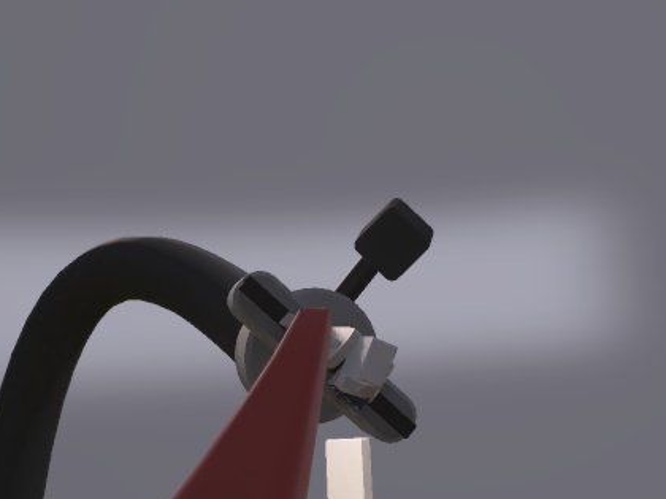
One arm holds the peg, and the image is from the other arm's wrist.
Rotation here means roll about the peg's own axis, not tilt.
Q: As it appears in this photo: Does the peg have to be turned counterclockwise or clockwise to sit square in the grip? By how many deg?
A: Clockwise, 19°
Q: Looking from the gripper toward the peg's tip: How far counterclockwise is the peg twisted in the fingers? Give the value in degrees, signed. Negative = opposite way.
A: -19
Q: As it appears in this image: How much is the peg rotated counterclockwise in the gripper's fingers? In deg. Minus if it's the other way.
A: 19
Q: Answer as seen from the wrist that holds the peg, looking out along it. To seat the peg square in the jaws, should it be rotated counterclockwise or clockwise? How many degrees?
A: Counterclockwise, 19°
